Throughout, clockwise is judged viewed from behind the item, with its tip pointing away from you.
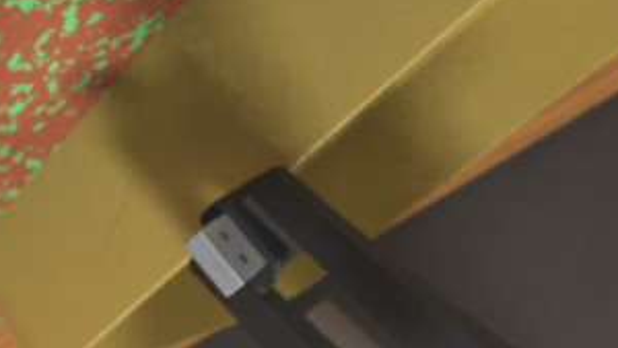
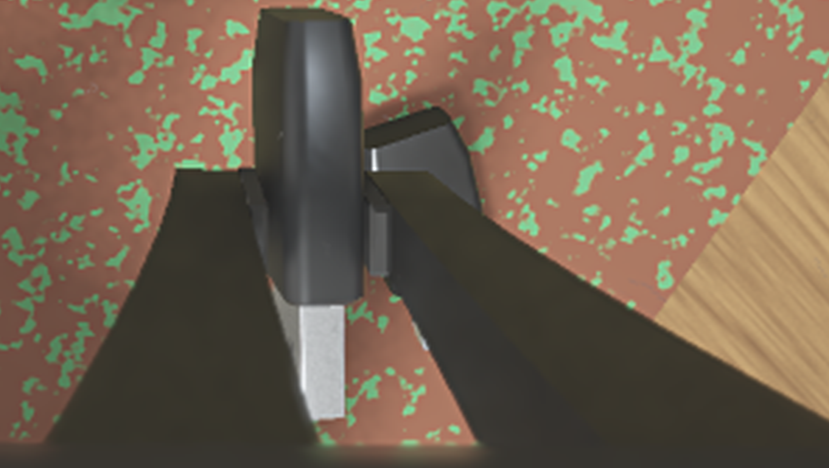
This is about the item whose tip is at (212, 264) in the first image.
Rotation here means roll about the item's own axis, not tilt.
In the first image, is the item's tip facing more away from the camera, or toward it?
Toward
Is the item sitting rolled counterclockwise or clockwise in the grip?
Counterclockwise
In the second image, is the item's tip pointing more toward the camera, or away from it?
Away
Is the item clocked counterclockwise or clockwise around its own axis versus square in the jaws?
Counterclockwise
